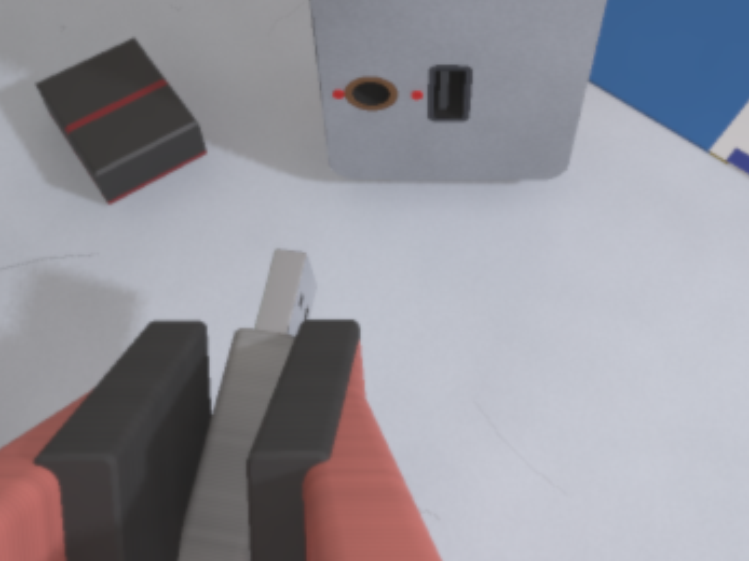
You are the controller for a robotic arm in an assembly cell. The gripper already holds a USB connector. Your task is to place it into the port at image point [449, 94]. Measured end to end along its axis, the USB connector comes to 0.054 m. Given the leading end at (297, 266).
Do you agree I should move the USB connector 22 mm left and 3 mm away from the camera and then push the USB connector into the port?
No. That move goes the wrong way. Swing the USB connector's tail end 9° right and 7° toward the camera, pivoting on its leading end. Move the USB connector 22 mm right and 3 mm away from the camera. Then push it straight in.
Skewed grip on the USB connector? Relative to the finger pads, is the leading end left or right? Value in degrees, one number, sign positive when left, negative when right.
-10
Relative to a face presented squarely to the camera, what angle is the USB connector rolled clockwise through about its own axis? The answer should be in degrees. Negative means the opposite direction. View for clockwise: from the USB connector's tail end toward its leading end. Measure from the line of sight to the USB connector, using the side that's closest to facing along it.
-13
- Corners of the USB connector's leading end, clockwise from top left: (274, 247), (307, 252), (318, 284), (287, 280)
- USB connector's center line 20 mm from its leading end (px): (262, 407)
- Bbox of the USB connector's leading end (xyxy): [274, 247, 318, 284]
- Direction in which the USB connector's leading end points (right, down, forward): [0.16, -0.87, 0.46]
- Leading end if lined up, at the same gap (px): (452, 280)
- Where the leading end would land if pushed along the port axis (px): (313, 78)
